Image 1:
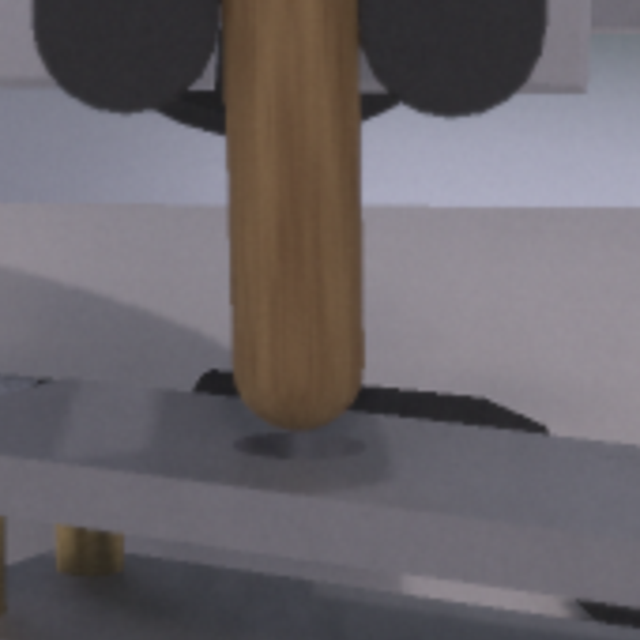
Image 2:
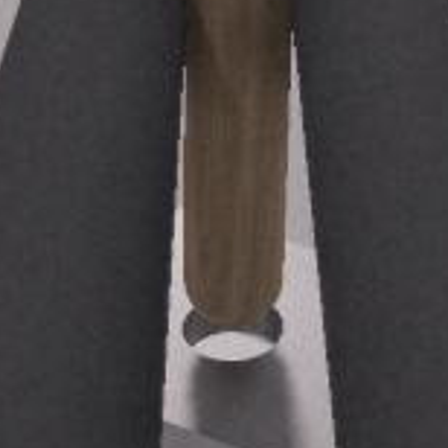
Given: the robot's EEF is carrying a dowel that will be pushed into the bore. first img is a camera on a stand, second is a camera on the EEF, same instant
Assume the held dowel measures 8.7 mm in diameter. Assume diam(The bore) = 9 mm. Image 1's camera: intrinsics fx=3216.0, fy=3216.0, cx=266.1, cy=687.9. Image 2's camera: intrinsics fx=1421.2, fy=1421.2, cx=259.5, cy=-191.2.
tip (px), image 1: (300, 429)
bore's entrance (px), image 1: (299, 445)
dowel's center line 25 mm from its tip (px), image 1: (291, 45)
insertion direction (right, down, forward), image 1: [-0.01, 0.96, 0.27]
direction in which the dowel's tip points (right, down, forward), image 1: [0.03, 0.97, 0.25]
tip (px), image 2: (232, 315)
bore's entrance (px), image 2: (232, 326)
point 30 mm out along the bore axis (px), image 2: (225, 15)
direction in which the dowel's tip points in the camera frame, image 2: [-0.02, 0.95, 0.32]
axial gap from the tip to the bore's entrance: 1.1 mm
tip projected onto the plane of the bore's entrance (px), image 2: (232, 326)
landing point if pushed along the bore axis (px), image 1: (299, 445)

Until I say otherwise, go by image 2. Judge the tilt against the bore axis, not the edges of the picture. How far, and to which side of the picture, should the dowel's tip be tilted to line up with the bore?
2.1° to the right

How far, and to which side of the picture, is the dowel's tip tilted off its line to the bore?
2.1° to the left

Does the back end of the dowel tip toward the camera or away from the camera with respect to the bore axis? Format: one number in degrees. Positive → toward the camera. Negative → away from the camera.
1.2
